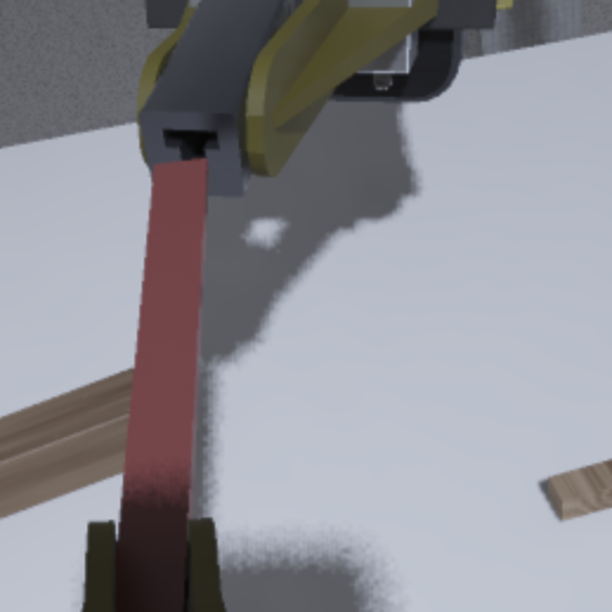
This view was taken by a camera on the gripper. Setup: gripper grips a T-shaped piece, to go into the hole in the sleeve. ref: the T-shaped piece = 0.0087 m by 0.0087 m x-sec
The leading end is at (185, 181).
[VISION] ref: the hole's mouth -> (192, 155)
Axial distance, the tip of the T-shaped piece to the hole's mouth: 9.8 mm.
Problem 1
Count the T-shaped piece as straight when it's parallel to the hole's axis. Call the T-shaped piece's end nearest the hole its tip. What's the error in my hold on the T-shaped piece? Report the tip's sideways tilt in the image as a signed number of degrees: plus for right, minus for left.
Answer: -14°

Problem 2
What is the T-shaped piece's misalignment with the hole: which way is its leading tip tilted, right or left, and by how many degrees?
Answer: Left, 14 degrees

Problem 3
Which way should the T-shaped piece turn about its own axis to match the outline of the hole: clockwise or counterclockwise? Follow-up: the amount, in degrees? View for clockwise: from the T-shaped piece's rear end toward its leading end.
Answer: 1° clockwise

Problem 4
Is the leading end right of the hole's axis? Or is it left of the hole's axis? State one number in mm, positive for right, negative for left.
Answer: 1

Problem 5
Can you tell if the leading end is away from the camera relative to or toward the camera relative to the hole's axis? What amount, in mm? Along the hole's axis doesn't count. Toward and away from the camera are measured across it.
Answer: 2 mm toward

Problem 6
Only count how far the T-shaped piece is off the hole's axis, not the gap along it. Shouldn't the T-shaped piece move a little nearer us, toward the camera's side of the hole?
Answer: No
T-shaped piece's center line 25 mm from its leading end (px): (177, 293)
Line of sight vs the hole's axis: 39°
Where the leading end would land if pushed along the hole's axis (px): (200, 147)
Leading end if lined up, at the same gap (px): (176, 189)
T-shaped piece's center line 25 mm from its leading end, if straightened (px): (139, 282)
